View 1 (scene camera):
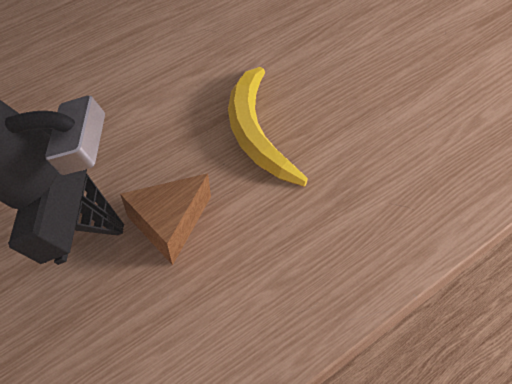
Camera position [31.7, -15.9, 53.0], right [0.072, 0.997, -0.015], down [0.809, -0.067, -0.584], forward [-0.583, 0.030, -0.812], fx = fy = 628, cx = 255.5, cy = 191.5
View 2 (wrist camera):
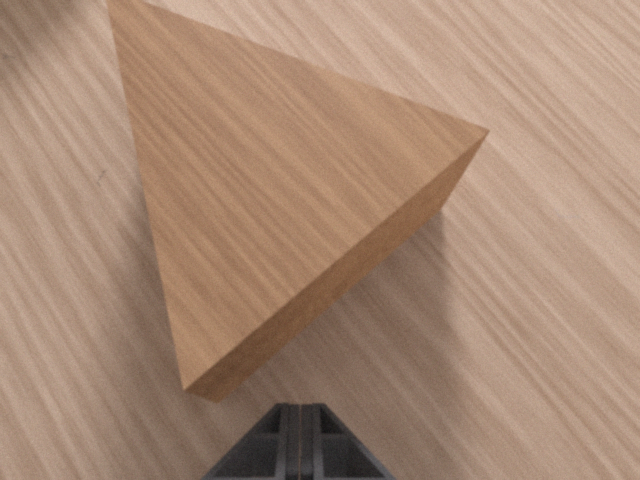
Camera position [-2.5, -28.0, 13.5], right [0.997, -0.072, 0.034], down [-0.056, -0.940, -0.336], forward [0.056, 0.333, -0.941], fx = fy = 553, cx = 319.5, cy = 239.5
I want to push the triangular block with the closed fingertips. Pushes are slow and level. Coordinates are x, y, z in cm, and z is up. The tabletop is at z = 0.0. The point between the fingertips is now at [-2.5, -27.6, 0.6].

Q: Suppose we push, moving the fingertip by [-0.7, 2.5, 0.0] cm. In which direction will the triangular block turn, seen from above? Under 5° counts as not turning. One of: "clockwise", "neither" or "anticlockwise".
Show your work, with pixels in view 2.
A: The push goes from [300, 417] to [264, 308].
In view 2, it goes mostly up.
The center of mass is at [265, 194]. Projected to the push's height, it's at [268, 217].
The push's line passes left of the center of mass.
Pushing up, left of the center of mass, turns it clockwise.
Answer: clockwise

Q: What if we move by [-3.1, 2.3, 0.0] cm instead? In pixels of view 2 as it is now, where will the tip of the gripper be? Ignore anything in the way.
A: [160, 322]

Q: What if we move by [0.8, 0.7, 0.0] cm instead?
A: [334, 381]

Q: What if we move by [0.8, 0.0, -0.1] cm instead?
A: [334, 414]

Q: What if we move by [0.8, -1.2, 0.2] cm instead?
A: [342, 473]

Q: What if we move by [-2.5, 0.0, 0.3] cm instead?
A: [182, 425]
